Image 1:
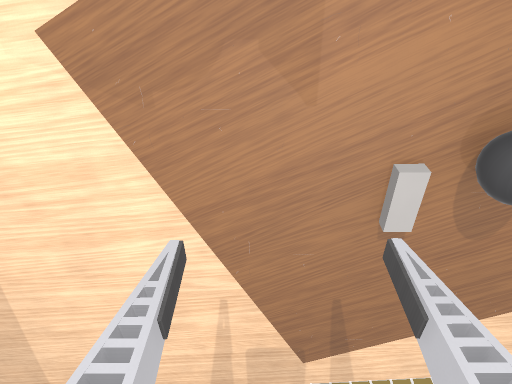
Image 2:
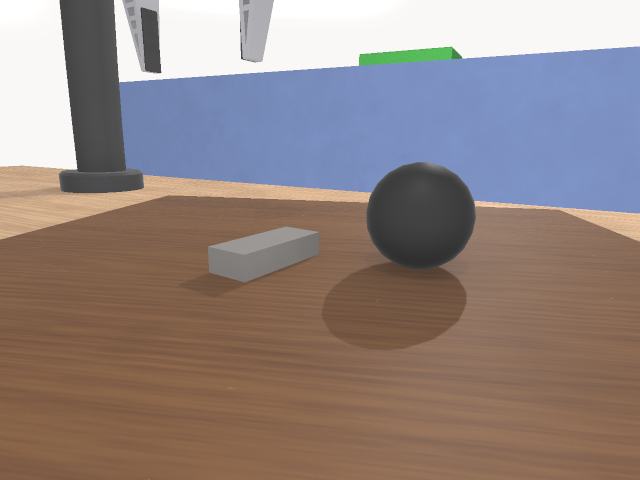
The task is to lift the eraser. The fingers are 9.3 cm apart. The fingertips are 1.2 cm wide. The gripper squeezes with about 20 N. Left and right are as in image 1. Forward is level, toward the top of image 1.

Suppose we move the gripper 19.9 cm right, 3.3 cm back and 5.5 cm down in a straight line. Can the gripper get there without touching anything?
Yes.
